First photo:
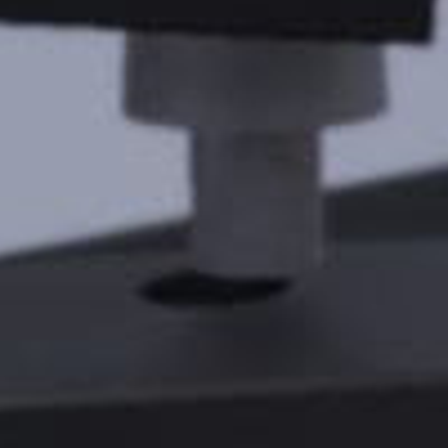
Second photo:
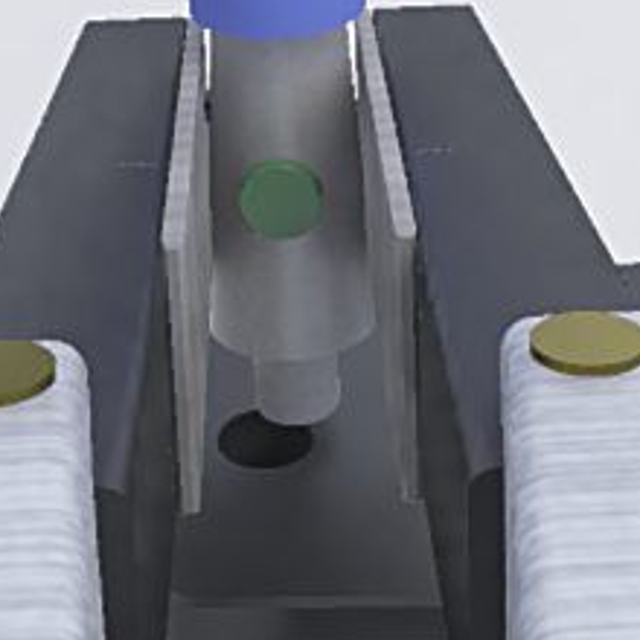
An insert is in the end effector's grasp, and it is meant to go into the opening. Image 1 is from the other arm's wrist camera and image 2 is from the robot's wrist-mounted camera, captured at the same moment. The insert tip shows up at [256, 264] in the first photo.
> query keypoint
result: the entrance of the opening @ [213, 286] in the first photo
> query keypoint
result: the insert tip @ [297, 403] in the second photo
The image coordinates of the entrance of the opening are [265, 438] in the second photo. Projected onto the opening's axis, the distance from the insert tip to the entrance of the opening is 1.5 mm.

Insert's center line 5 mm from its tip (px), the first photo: [255, 150]
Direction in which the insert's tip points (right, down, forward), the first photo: [0.00, 0.97, 0.22]
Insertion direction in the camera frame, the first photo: [0.04, 0.97, 0.26]
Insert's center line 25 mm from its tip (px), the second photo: [280, 65]
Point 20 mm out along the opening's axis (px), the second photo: [259, 176]
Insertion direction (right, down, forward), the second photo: [0.00, 0.93, 0.37]
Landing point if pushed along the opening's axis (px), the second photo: [297, 421]
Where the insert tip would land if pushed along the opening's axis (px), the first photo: [258, 297]
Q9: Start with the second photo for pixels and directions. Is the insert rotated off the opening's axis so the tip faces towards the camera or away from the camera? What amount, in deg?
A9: Towards, 2 degrees
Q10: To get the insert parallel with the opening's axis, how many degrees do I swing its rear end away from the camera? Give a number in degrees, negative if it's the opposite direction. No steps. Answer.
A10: -2
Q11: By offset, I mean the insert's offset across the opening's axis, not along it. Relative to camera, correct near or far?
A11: Near
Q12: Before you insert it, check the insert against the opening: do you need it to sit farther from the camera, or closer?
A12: Closer
